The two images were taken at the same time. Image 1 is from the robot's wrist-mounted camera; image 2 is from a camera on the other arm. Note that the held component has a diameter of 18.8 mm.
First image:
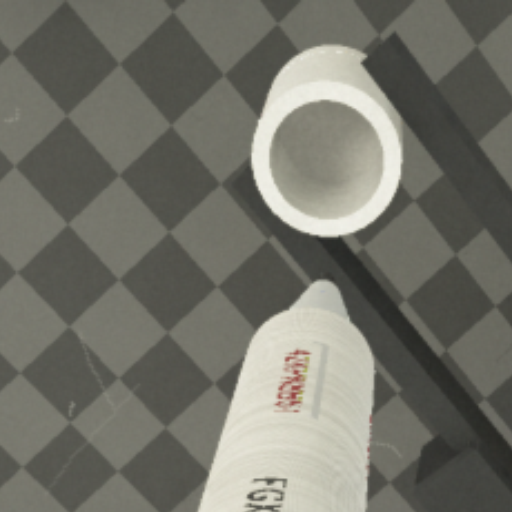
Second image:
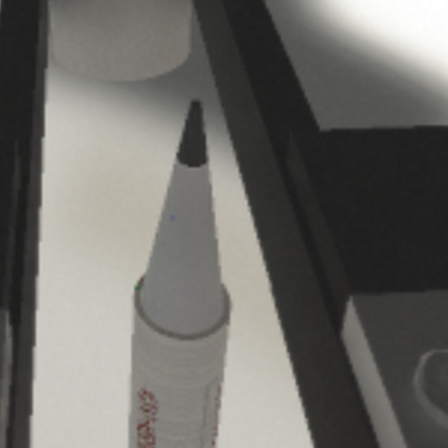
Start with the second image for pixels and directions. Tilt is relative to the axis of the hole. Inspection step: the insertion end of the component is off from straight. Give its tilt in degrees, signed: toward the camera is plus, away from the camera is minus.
2.5°
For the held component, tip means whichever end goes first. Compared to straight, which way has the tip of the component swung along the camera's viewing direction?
Toward the camera
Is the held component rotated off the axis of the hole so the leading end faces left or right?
Right
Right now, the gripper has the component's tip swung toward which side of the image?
Right
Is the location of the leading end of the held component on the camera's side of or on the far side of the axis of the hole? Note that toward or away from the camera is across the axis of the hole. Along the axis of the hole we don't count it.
Camera's side
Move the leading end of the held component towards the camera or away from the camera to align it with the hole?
Away
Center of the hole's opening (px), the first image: (326, 161)
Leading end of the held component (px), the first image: (327, 276)
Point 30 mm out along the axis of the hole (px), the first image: (316, 219)
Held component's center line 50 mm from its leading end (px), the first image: (307, 384)
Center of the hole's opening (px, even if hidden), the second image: (120, 47)
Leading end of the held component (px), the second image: (196, 102)
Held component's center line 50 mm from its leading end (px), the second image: (180, 318)
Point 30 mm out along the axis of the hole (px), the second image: (122, 182)
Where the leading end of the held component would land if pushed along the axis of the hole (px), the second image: (196, 81)
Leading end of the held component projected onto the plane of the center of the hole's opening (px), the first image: (328, 268)
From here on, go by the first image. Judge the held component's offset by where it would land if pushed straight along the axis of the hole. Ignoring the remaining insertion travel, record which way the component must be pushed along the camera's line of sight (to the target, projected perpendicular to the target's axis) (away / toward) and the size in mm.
Toward, 18.0 mm
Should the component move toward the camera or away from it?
toward
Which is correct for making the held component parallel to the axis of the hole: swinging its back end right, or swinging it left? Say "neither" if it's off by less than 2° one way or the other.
neither
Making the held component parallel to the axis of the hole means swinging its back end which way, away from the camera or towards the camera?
Away
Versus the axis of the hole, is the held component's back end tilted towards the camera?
Yes
